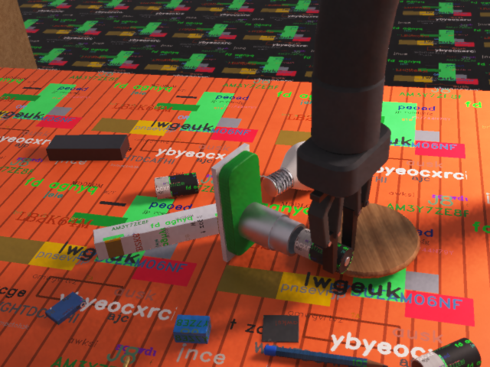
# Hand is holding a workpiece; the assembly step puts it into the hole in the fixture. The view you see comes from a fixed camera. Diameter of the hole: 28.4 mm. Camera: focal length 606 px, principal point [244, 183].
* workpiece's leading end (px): [301, 240]
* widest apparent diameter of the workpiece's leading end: 27 px
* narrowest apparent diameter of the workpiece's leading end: 11 px
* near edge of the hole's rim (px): [290, 237]
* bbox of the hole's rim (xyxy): [288, 226, 304, 253]
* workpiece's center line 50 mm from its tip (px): [346, 261]
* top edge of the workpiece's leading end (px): [306, 228]
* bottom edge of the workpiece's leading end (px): [295, 253]
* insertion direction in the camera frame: [-0.79, -0.31, 0.53]
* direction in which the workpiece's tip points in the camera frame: [-0.78, -0.33, 0.53]
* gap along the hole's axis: 3 mm
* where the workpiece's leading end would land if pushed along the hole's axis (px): [298, 239]
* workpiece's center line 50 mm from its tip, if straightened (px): [346, 260]

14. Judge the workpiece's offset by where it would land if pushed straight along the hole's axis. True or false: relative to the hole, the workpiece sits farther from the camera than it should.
True

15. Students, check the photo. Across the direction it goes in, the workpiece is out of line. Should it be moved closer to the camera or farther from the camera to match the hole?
Closer
